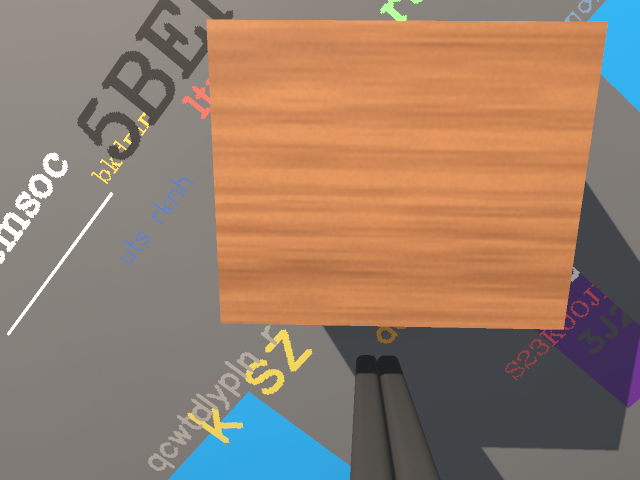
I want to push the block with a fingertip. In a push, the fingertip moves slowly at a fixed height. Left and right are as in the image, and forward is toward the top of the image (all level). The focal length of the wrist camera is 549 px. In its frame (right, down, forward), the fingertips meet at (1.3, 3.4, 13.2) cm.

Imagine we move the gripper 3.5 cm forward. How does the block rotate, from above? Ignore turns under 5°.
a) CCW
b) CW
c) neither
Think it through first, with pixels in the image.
The push goes from (376, 380) to (378, 239).
In the image, it goes mostly up.
The center of mass is at (382, 159).
The push's line passes through the center of mass.
Pushing up, through the center of mass, slides it with almost no turn.
Answer: c
